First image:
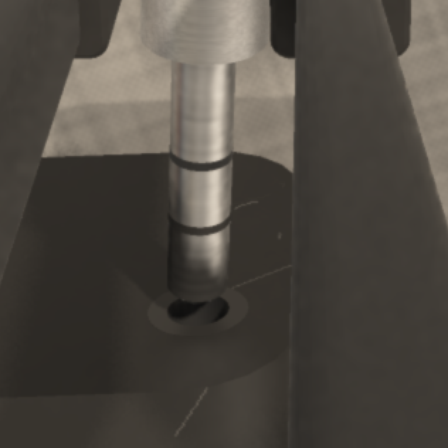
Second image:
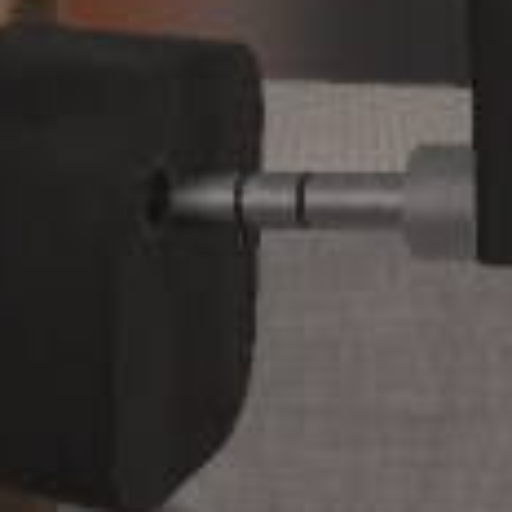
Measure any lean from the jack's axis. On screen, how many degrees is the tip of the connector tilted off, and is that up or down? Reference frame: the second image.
5°, down
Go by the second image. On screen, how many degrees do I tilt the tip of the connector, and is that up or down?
5°, up
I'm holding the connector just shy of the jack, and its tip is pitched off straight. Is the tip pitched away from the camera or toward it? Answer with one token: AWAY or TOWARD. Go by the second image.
AWAY
